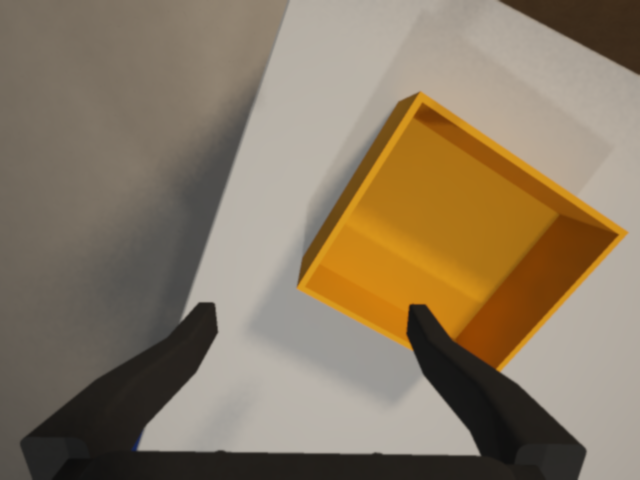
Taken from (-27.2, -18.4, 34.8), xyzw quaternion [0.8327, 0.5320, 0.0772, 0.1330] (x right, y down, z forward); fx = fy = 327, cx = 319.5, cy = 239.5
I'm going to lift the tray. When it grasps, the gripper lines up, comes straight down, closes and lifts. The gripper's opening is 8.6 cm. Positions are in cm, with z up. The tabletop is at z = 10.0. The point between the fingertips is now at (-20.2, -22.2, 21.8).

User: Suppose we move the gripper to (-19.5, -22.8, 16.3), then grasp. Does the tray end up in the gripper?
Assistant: No.
